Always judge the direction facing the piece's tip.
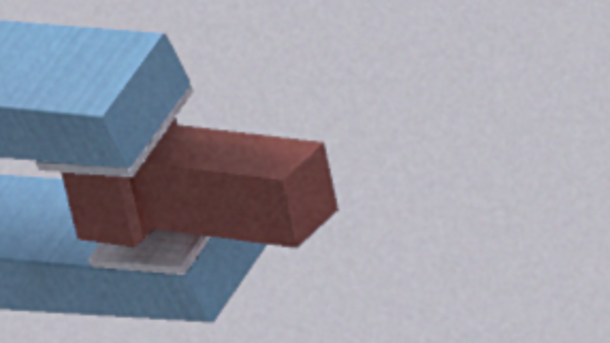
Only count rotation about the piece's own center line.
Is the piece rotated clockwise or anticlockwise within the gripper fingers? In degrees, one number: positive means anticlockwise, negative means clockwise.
-14.0
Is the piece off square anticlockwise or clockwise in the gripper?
Clockwise
